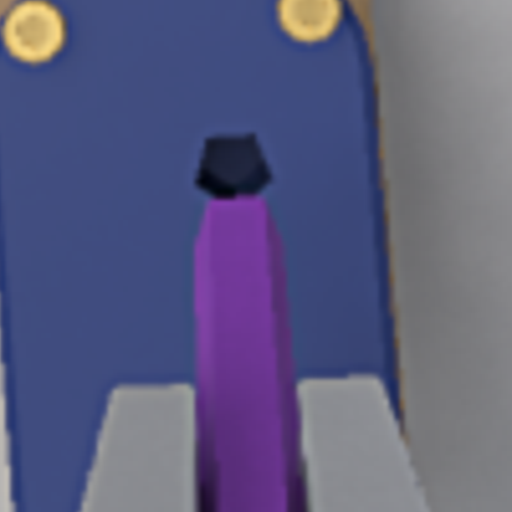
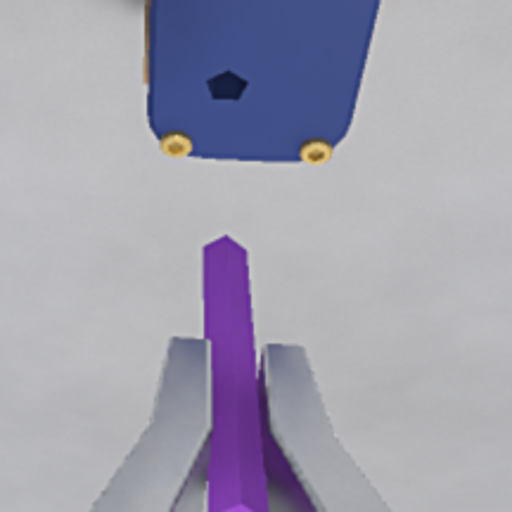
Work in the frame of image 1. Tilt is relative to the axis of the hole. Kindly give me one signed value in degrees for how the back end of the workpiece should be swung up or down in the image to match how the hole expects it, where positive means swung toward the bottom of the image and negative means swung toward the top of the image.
-20°
